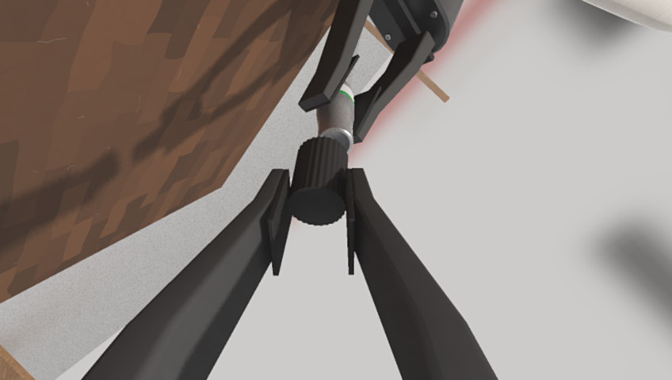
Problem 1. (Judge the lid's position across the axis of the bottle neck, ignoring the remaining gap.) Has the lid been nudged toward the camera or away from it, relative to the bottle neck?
Toward it
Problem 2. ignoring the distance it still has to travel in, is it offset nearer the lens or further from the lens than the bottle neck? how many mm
nearer the lens, 3.7 mm
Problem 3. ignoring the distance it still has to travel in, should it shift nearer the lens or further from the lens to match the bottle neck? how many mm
further from the lens, 3.7 mm
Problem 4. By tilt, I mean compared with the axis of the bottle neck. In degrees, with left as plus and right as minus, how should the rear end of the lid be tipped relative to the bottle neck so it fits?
-3°
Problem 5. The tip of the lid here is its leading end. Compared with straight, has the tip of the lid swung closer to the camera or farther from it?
closer
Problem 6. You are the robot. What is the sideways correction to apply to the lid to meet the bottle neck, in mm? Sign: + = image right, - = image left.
+5.8 mm
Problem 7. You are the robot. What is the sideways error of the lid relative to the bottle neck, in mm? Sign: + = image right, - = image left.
-5.8 mm
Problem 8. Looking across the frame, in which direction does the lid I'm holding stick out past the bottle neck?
To the left.
